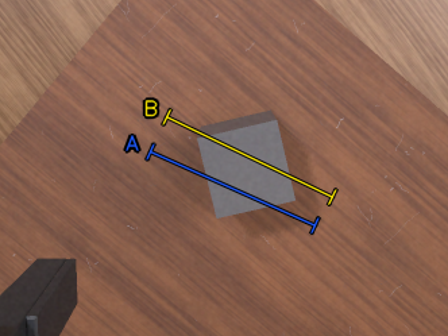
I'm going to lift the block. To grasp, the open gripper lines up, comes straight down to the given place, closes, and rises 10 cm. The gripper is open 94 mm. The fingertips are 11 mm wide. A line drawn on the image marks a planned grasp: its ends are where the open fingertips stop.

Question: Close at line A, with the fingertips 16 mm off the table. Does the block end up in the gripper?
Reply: No.
